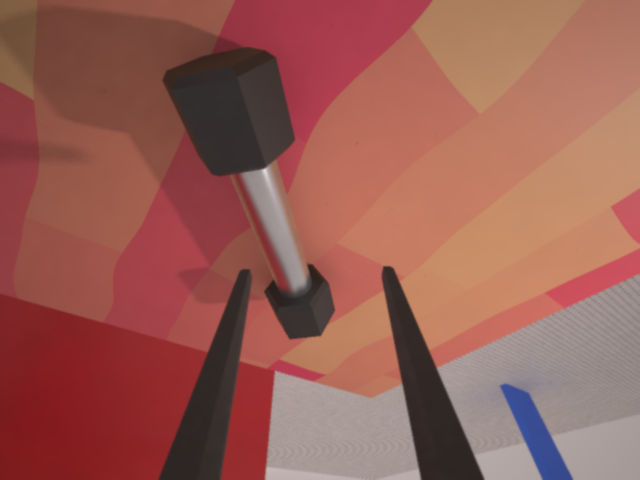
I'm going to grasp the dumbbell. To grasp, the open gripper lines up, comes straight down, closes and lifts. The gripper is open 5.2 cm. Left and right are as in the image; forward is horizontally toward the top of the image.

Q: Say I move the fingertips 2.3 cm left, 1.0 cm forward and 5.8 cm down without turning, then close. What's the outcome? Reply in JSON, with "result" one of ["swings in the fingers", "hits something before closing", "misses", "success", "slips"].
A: {"result": "swings in the fingers"}

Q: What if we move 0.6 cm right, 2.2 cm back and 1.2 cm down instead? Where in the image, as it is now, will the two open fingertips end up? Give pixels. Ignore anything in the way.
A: (274, 285) and (383, 283)

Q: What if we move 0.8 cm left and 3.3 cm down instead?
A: (245, 221) and (354, 219)

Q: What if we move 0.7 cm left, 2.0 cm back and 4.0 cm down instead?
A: (255, 242) and (351, 240)

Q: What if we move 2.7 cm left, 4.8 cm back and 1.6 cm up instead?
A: (203, 369) and (316, 366)
